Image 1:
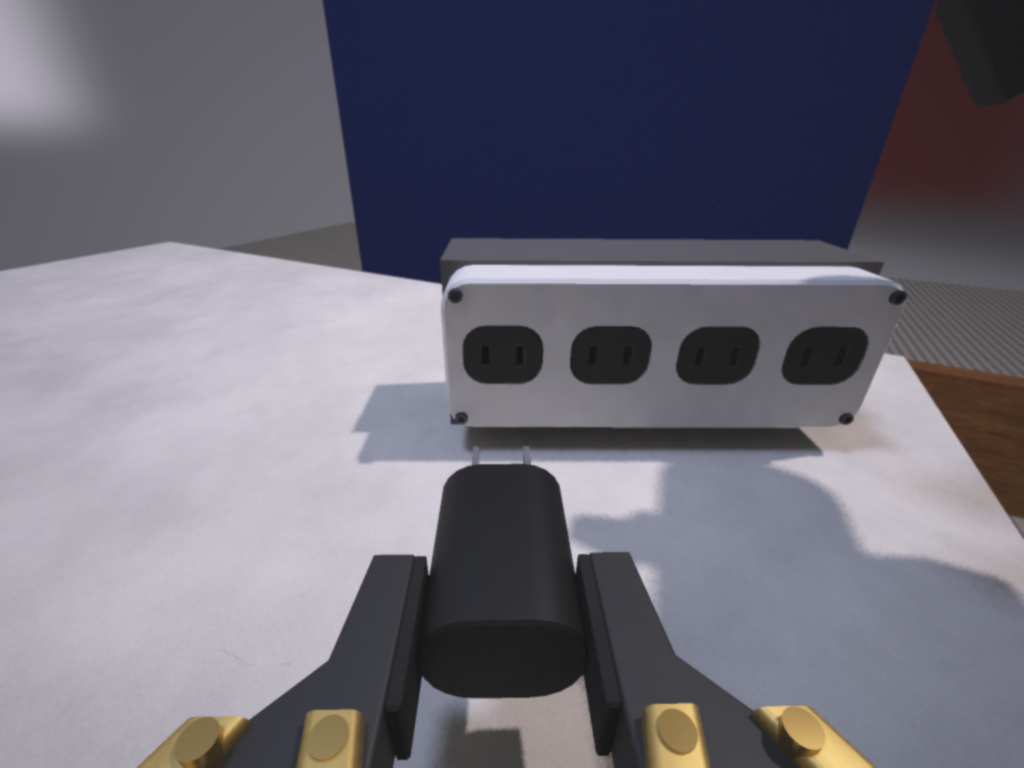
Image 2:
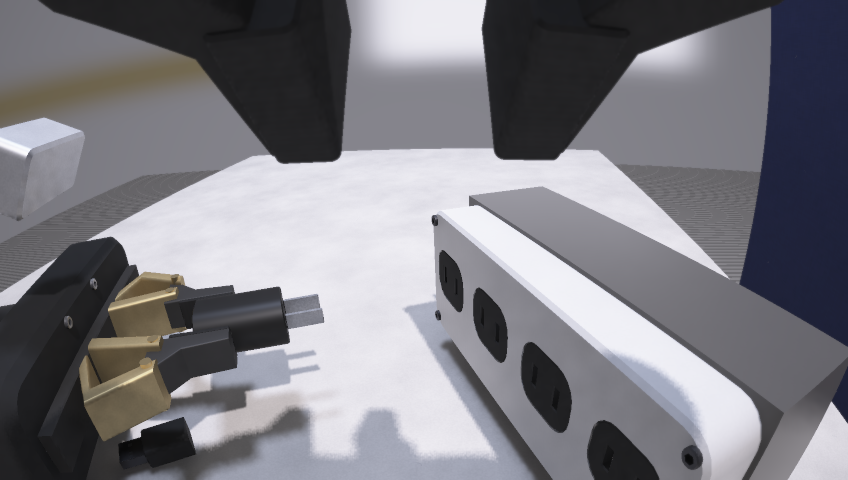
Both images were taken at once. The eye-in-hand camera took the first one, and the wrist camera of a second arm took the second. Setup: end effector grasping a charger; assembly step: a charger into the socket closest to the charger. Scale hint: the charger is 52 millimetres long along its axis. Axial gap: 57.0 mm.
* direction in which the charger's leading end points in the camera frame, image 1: [-0.02, -0.47, 0.88]
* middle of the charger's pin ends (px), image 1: (501, 455)
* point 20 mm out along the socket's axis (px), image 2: (406, 289)
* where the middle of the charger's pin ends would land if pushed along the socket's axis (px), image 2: (450, 283)
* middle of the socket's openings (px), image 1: (502, 355)
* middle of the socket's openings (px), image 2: (450, 280)
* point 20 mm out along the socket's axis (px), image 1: (502, 381)
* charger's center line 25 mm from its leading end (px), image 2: (262, 318)
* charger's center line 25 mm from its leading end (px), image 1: (501, 529)
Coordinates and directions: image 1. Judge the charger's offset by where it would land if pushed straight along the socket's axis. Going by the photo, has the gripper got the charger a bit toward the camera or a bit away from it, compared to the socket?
A bit away from the camera, 1.5 mm.
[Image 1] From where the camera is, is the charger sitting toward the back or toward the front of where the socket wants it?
back
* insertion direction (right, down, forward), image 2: [0.95, -0.15, 0.28]
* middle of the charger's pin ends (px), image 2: (321, 307)
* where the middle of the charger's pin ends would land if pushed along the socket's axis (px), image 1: (502, 359)
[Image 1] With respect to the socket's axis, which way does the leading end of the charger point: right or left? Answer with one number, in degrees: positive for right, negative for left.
-1
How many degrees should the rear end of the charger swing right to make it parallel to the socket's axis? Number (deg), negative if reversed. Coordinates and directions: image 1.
-1
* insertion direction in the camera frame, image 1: [0.00, -0.47, 0.88]
